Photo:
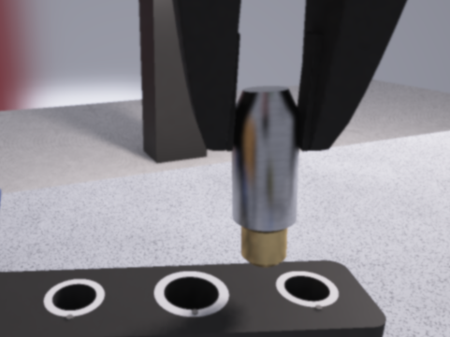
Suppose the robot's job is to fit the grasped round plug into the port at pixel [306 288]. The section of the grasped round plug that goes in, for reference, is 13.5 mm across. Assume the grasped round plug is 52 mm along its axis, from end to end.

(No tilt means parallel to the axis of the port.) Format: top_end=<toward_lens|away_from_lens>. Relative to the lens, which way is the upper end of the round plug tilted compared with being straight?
top_end=away_from_lens
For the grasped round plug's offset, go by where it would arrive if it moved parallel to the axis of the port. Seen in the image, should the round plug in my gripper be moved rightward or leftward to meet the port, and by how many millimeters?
Rightward, 13 mm
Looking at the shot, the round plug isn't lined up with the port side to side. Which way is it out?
Left
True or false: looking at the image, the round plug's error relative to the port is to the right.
False
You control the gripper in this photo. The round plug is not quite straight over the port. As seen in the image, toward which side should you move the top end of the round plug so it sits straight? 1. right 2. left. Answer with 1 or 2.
1
